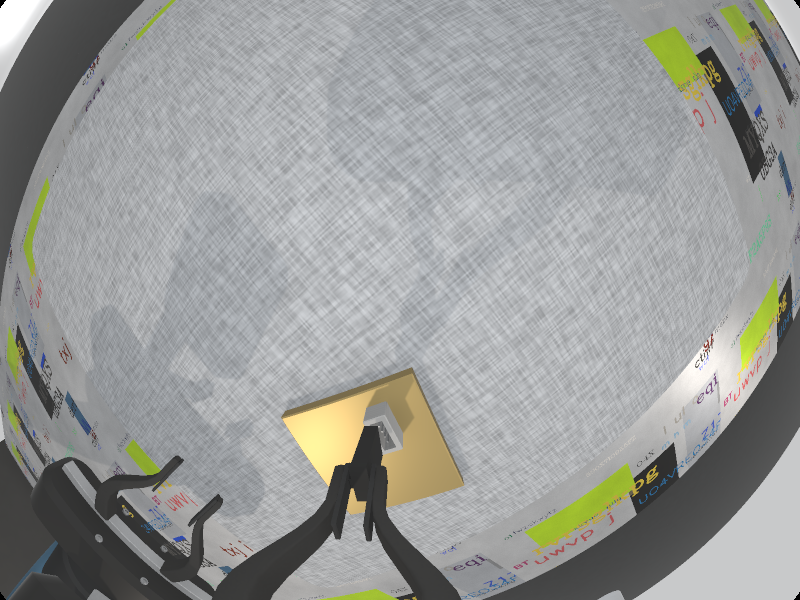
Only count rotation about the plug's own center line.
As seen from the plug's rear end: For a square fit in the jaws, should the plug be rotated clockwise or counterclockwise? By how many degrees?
clockwise, 4°
